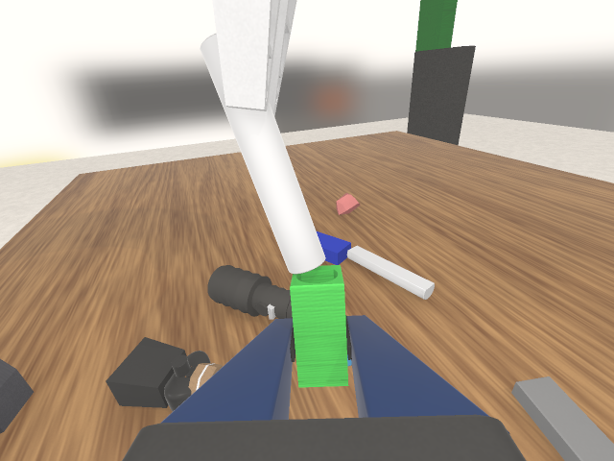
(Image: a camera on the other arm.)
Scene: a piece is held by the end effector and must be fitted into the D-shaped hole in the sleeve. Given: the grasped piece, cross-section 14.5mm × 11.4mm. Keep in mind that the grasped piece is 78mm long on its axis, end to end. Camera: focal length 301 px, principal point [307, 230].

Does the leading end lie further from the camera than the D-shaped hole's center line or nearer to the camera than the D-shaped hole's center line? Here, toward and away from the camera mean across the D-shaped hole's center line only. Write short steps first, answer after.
Leading end at [307, 264], D-shaped hole at [317, 274]
Gap along the axis ≈ 2.0 mm
Pushed straight in, it lands at [307, 269]
Its miss has a component of 5.4 px further from the camera
Scale that way ≈ 1.05 px/mm
Offset = 5.4 / 1.05 = 5.1 mm
Final answer: Further

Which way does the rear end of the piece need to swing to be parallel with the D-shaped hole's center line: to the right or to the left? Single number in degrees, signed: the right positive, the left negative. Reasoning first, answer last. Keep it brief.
Leading end at [307, 264]
50 mm back along its center line: [256, 130]
If it were straight, that would be at [296, 121]
The difference has a component of 41.5 px to the left
At about 3.03 px/mm, that's 41.5 / 3.03 = 13.7 mm
Its rear end leans asin(13.7 / 50) = 16° that way, so its leading end points to the right
Final answer: 16

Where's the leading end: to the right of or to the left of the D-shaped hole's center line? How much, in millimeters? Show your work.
Leading end at [307, 264], D-shaped hole at [317, 274]
Gap along the axis ≈ 2.0 mm
Pushed straight in, it lands at [307, 269]
Its miss has a component of 9.0 px to the left
Scale that way ≈ 2.76 px/mm
Offset = 9.0 / 2.76 = 3.3 mm
Final answer: 3.3 mm left

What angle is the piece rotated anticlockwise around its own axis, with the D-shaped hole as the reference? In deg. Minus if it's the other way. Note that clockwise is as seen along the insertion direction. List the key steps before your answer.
Across its leading end, its midline runs from [290, 273] to [323, 256]
Matched to the D-shaped hole, that would run from [289, 270] to [325, 258]
So it's rolled about 25° anticlockwise
Final answer: 25
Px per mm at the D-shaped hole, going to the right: 2.8
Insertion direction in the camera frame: [0.07, 0.97, 0.25]
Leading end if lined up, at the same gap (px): [316, 269]
